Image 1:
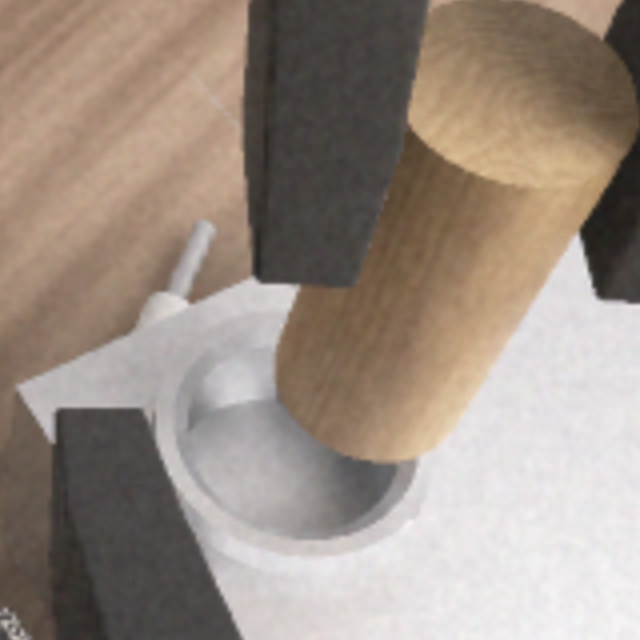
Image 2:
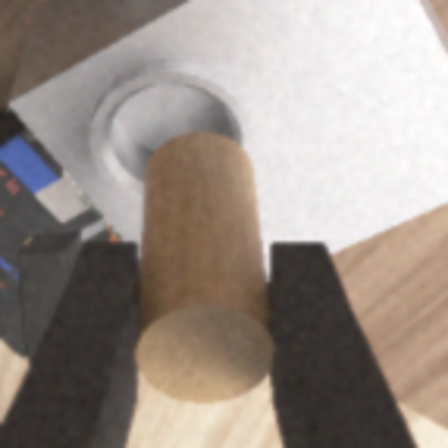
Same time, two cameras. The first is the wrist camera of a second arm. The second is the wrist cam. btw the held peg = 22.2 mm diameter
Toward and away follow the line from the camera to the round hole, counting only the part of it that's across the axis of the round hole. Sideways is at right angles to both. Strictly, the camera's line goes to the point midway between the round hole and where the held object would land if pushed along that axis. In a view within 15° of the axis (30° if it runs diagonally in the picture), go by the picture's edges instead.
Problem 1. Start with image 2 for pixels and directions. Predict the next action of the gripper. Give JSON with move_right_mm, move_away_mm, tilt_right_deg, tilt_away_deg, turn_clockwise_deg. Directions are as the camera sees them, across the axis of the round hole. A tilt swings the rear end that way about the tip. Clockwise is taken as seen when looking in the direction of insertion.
{"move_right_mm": -5.9, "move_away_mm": 0.3, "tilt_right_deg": -1, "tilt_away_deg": 0, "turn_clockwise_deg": 0}
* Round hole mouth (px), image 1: [296, 428]
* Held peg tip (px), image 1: [369, 376]
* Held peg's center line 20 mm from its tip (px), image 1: [418, 277]
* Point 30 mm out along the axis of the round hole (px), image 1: [352, 290]
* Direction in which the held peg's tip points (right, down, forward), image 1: [-0.04, 0.53, 0.85]
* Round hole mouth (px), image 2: [171, 144]
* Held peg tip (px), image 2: [199, 178]
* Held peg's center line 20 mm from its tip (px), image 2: [201, 241]
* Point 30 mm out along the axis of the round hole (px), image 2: [167, 233]
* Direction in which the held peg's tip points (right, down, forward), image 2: [-0.02, -0.60, 0.80]
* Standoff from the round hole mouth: 13 mm
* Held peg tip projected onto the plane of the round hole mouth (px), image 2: [199, 143]
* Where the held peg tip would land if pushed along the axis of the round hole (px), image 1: [344, 430]
